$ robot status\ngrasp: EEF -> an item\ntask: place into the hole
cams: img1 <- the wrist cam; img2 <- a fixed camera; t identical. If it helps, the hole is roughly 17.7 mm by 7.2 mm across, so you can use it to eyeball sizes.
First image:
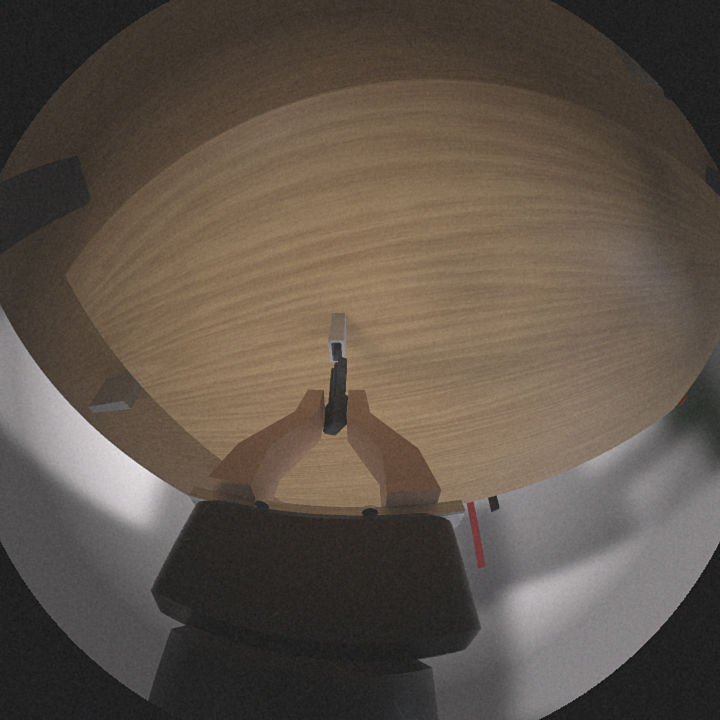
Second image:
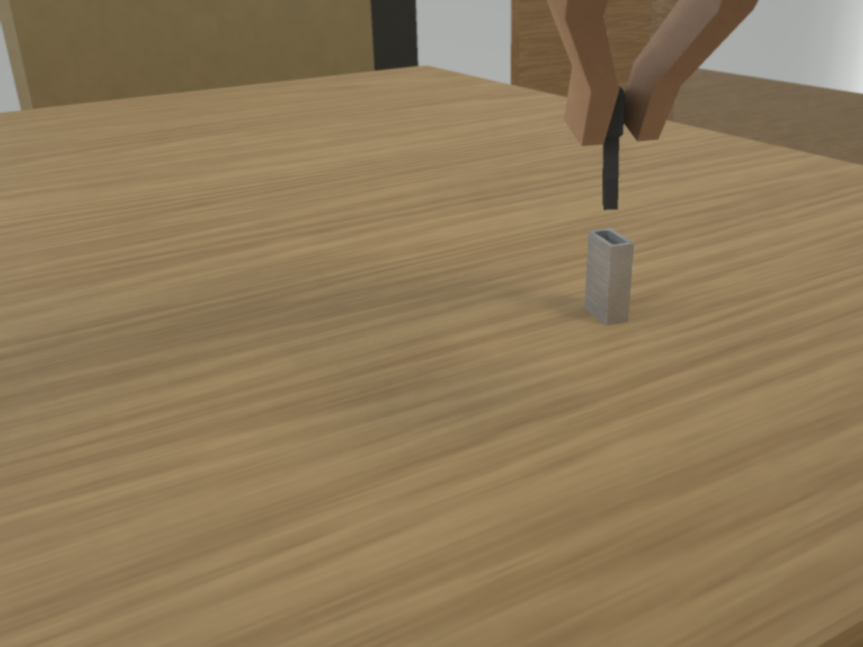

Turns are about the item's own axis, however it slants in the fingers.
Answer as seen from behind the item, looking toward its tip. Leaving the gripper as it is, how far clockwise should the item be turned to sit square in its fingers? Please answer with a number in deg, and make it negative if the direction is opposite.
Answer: -25
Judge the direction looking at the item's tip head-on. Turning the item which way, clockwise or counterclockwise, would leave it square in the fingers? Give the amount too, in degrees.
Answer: Clockwise, 25 deg
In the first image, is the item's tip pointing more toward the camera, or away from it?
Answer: Away
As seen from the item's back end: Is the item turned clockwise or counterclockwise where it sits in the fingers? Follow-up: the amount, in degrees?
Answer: Clockwise, 25 deg
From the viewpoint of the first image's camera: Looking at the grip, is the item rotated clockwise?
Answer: Yes
